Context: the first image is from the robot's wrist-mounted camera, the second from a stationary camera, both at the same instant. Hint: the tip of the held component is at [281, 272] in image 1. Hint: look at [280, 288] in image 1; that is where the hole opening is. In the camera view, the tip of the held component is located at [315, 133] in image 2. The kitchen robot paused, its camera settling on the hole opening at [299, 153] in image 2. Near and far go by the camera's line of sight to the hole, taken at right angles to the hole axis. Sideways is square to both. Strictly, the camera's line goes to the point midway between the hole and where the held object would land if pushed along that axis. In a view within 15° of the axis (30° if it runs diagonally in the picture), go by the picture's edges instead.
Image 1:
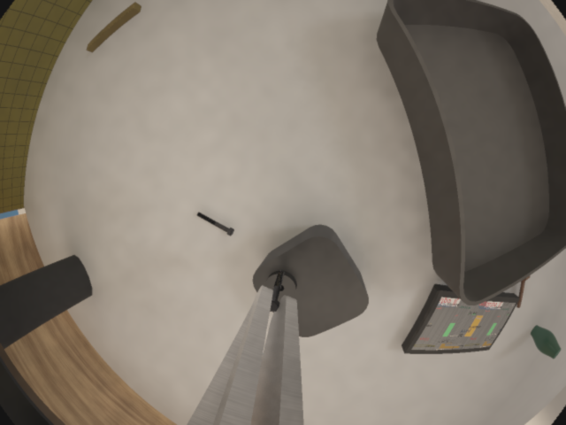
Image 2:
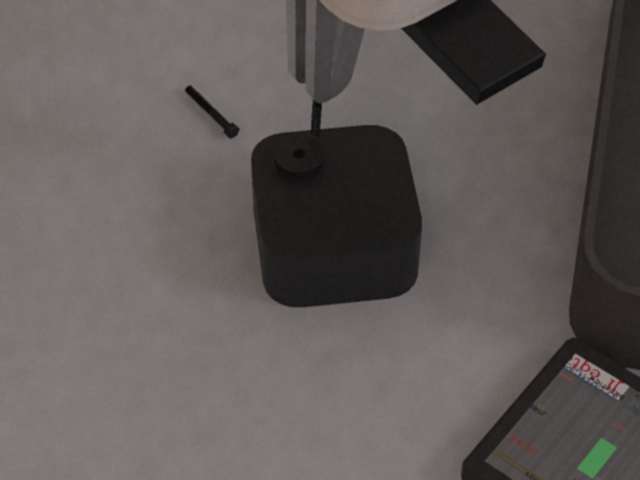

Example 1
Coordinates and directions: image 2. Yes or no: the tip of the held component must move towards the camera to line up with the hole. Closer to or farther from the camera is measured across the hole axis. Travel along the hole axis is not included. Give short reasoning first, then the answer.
Image 2: tip at [315, 133], hole at [299, 153]
Image 1: tip at [281, 272], hole at [280, 288]
Let g be the gap along the axis, d the offset away from image 2's camera, and s the offset to the right in image 2
s ≈ 4.9 mm
In image 2 it looks 6.1 mm out along the axis: 0.68 g + 0.74 d - 0.01 s = 6.1
In image 1 it looks -6.7 mm out along the axis: 0.54 g - 0.57 d - 0.62 s = -6.7
Solving: g = 1.0 mm, d = 7.4 mm
Final answer: yes

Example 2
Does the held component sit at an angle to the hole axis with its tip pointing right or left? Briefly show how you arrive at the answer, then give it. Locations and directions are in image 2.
Tip at [315, 133]
10 mm back along its center line: [316, 112]
If it were straight, that would be at [315, 110]
The difference has a component of 1.4 px right
At about 3.34 px/mm, that's 1.4 / 3.34 = 0.4 mm
Its tail end leans asin(0.4 / 10) = 2° that way, so its tip points left
Final answer: left

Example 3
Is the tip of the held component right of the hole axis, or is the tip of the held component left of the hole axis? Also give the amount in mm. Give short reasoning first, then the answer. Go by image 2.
Tip at [315, 133], hole at [299, 153]
Gap along the axis ≈ 1.1 mm
Pushed straight in, it lands at [315, 136]
Its miss has a component of 16.1 px right
Scale that way ≈ 3.29 px/mm
Offset = 16.1 / 3.29 = 4.9 mm
Final answer: right, 4.9 mm

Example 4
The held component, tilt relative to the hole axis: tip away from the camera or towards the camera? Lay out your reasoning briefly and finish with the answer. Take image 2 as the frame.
If it were straight, the held component would be seen about 43° from end-on
It's seen about 40° from end-on
Its tail end leans 43 - 40 = 3° towards the camera, so its tip points away from the camera
Final answer: away
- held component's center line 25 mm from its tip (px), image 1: [271, 305]
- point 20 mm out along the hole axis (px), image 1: [269, 312]
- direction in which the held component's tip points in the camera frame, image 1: [0.13, -0.20, 0.97]
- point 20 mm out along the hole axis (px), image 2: [298, 107]
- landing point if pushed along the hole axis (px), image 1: [281, 271]
